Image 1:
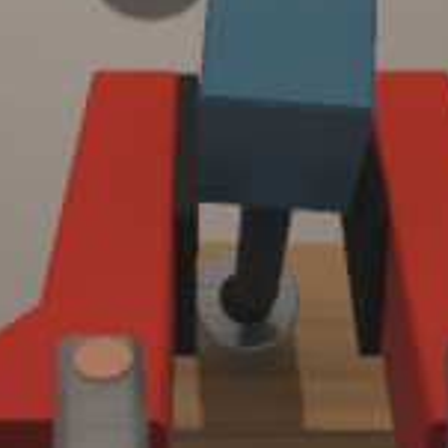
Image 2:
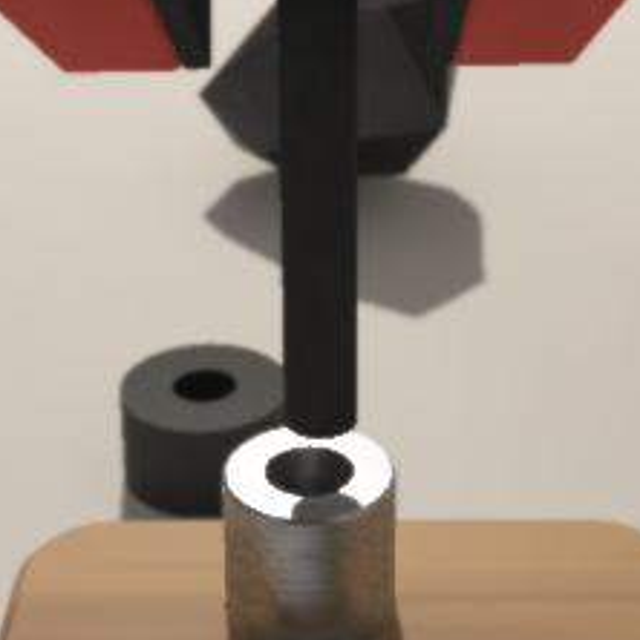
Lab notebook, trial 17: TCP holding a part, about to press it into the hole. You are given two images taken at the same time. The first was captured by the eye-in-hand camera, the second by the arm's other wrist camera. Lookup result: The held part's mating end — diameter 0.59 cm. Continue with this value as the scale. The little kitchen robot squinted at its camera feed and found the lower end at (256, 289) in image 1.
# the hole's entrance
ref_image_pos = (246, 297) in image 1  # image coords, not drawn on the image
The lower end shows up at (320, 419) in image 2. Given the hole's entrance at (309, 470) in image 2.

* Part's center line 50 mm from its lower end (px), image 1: (277, 129)
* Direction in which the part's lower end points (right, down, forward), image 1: [-0.01, 0.52, 0.85]
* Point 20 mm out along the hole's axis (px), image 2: (306, 250)
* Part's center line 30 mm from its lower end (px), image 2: (317, 71)
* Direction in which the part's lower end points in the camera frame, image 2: [0.00, 0.94, 0.34]
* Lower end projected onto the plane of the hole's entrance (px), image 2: (321, 475)
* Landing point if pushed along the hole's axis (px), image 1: (254, 302)
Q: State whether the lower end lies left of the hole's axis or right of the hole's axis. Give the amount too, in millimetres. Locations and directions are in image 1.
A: Right, 1.1 mm
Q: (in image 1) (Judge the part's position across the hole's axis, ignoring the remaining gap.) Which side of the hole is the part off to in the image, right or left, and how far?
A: Right, 1.1 mm
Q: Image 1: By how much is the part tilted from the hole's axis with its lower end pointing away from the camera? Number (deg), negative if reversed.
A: 0
